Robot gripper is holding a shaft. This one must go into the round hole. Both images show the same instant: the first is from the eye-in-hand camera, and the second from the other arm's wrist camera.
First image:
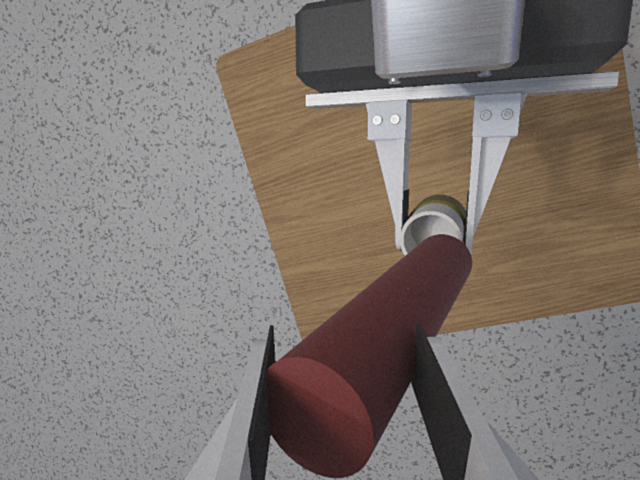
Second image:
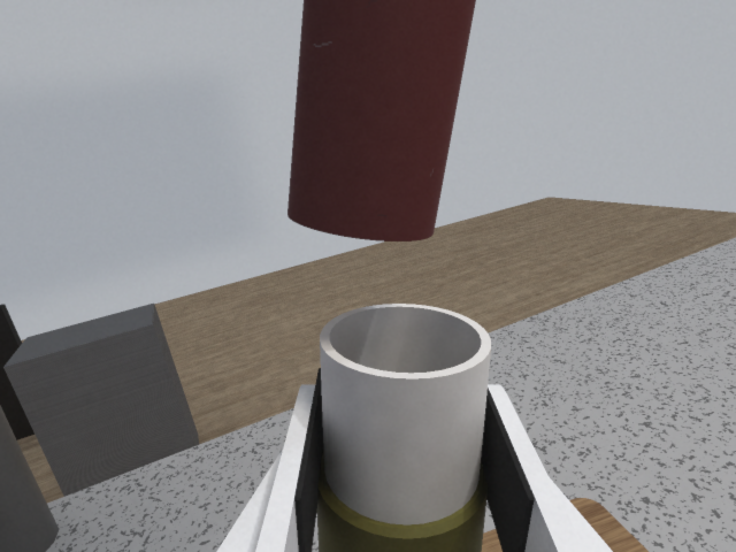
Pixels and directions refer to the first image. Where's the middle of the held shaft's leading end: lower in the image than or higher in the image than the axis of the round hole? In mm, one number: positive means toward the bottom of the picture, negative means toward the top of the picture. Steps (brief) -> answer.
Tip at (442, 261), round hole at (430, 240)
Gap along the axis ≈ 16.7 mm
Pushed straight in, it lands at (445, 250)
Its miss has a component of 8.2 px toward the bottom of the picture
Scale that way ≈ 2.27 px/mm
Offset = 8.2 / 2.27 = 3.6 mm
Final answer: 3.6

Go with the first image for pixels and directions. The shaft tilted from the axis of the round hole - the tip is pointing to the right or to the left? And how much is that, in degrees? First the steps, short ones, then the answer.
Tip at (442, 261)
50 mm back along its center line: (404, 307)
If it were straight, that would be at (428, 313)
The difference has a component of 24.6 px to the left
At about 3.75 px/mm, that's 24.6 / 3.75 = 6.6 mm
Its rear end leans asin(6.6 / 50) = 8° that way, so its tip points to the right
Final answer: 8 degrees right

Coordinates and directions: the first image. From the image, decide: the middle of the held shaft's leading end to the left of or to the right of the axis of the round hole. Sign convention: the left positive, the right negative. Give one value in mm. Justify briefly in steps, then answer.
Tip at (442, 261), round hole at (430, 240)
Gap along the axis ≈ 16.7 mm
Pushed straight in, it lands at (445, 250)
Its miss has a component of 16.3 px to the right
Scale that way ≈ 2.44 px/mm
Offset = 16.3 / 2.44 = 6.7 mm
Final answer: -6.7
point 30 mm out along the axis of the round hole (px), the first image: (421, 260)
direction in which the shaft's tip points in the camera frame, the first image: [0.48, -0.21, 0.85]
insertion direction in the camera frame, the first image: [0.36, -0.23, 0.90]
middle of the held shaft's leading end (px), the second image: (361, 221)
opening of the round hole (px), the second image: (404, 334)
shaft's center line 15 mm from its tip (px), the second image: (374, 115)
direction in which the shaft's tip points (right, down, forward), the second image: [-0.13, 0.94, 0.31]
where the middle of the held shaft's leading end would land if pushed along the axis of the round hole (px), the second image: (361, 324)
